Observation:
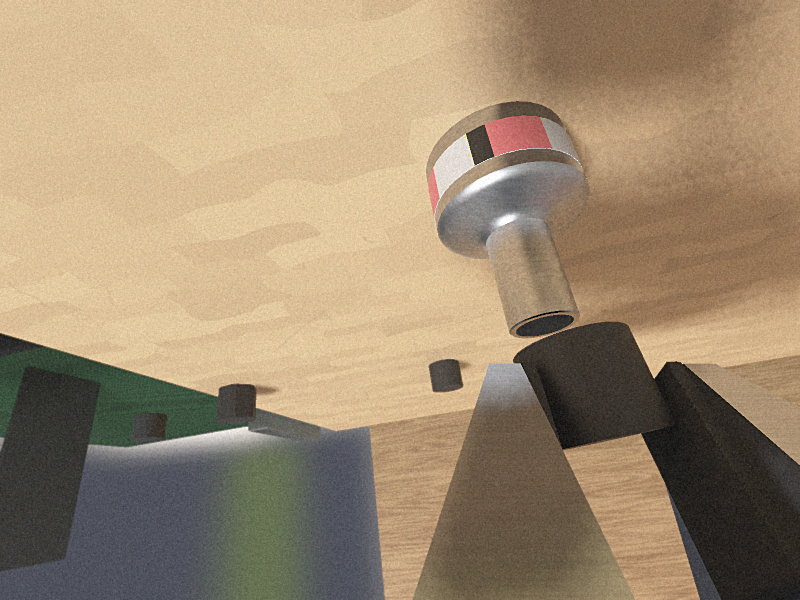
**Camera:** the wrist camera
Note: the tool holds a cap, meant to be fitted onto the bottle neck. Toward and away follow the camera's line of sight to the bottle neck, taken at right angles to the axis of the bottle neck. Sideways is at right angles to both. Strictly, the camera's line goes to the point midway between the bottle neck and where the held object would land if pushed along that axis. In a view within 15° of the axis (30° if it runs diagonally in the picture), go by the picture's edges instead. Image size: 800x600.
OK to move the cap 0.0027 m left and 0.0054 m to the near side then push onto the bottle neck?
Not yet. That move goes the wrong way. Swing the cap's tail end 3° left, pivoting on its leading end. Move the cap 0.0027 m left and 0.0054 m to the far side. Then slide it straight on.

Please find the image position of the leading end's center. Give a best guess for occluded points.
[567, 344]

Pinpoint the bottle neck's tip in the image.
[544, 326]

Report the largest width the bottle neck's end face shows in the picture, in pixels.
73

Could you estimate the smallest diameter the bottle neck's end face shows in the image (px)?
21

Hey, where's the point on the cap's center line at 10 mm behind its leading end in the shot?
[593, 407]

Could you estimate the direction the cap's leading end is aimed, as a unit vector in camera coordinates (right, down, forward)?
[-0.19, -0.88, 0.43]

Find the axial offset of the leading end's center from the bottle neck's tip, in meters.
0.0055

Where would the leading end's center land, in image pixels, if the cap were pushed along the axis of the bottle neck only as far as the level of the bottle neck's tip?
[557, 312]

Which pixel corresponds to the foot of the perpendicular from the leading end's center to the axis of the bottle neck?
[553, 356]
